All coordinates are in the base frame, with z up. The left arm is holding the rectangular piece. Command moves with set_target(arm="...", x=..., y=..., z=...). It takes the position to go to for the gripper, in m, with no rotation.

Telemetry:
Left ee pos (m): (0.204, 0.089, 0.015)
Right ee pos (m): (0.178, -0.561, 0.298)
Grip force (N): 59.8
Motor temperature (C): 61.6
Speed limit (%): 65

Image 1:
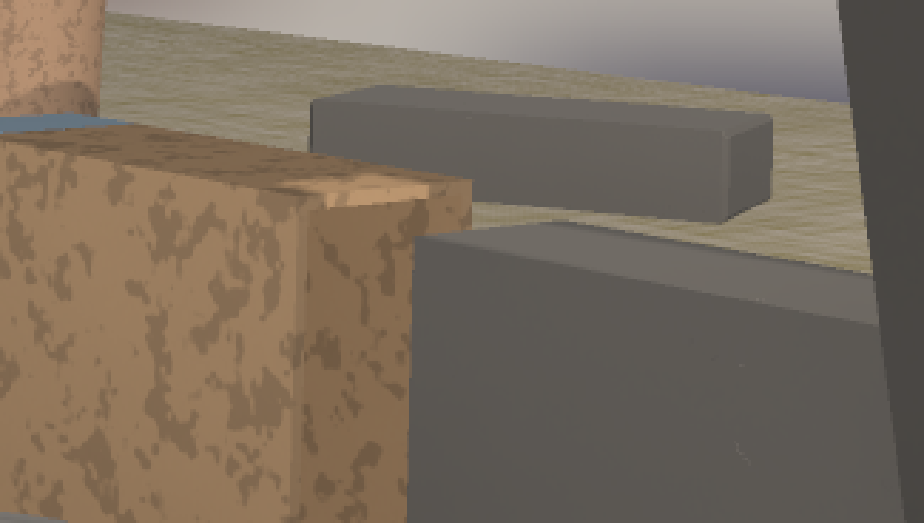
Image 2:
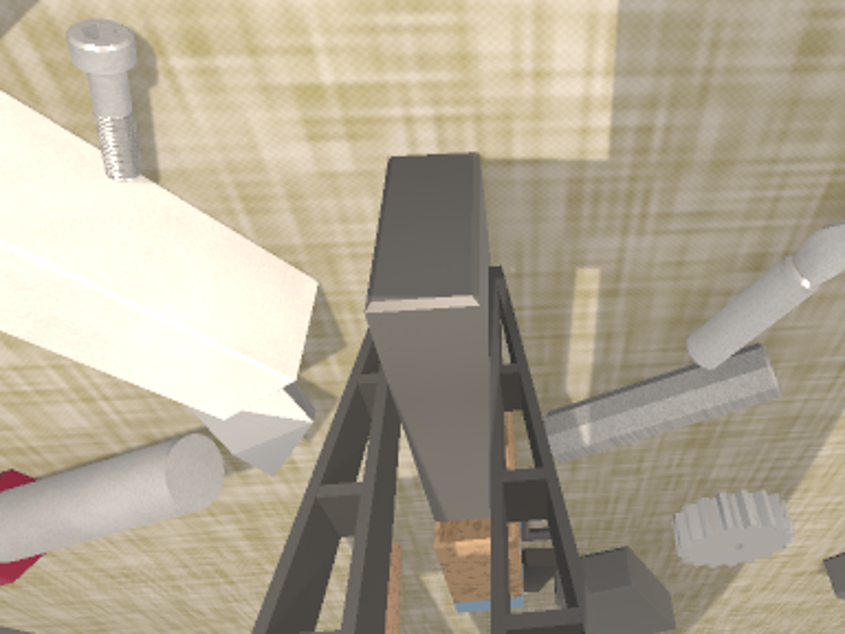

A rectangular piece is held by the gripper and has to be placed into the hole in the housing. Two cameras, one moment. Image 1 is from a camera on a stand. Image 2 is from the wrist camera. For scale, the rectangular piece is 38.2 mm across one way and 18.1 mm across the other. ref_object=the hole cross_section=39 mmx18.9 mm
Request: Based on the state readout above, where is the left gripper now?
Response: (0.204, 0.089, 0.015)
